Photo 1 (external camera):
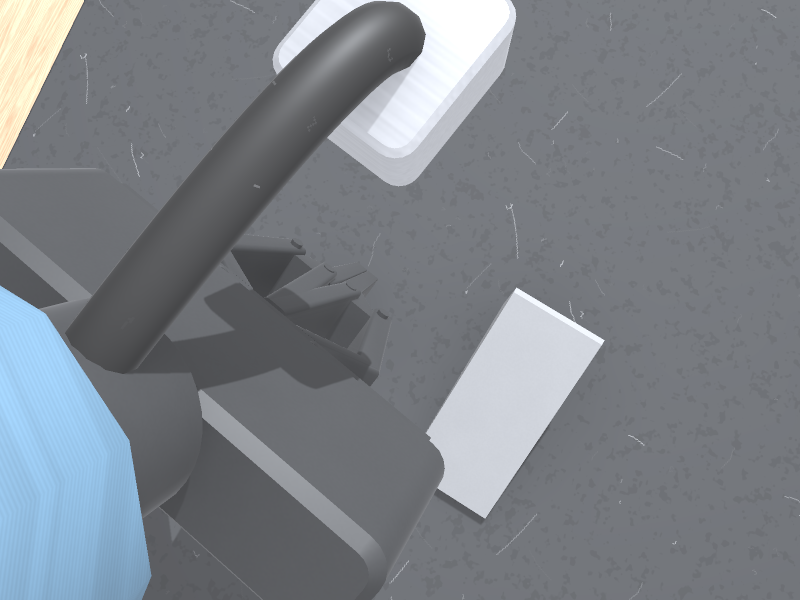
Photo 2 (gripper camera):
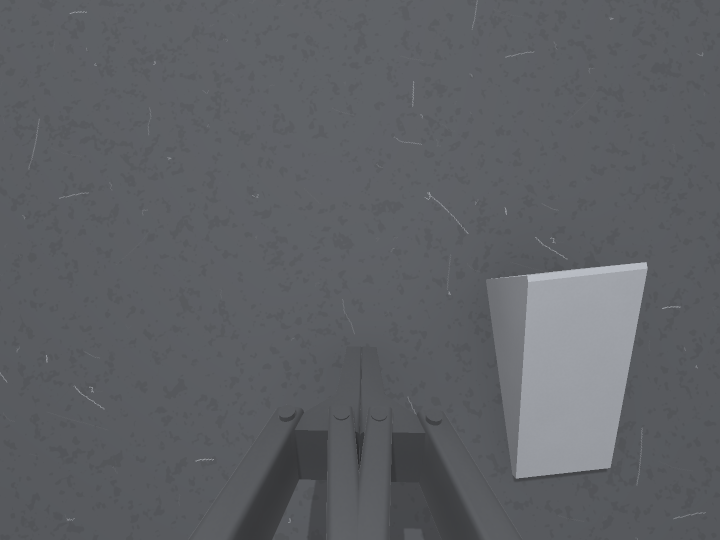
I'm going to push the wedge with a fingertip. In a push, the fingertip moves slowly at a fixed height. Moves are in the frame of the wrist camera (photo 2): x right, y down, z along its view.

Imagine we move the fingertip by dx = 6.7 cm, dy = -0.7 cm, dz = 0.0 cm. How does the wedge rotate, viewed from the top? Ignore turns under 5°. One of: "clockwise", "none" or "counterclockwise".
none

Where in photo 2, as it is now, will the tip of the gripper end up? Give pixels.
(535, 349)

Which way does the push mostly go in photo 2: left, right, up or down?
right
